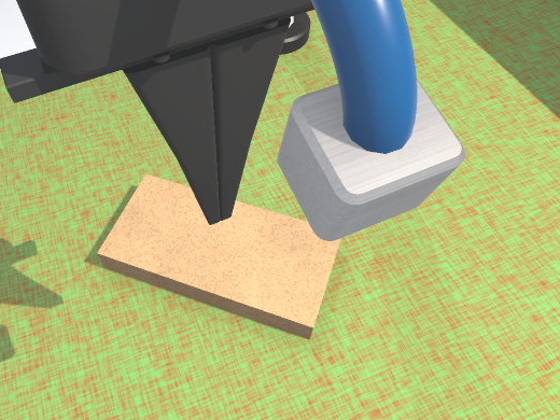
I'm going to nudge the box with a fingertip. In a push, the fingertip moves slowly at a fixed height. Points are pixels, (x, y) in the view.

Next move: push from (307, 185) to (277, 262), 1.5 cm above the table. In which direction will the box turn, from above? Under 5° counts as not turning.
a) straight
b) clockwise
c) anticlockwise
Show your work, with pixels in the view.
In the view, it goes mostly down.
The center of mass is at (221, 250).
The push's line passes right of the center of mass.
Pushing down, right of the center of mass, turns it clockwise.
Answer: b
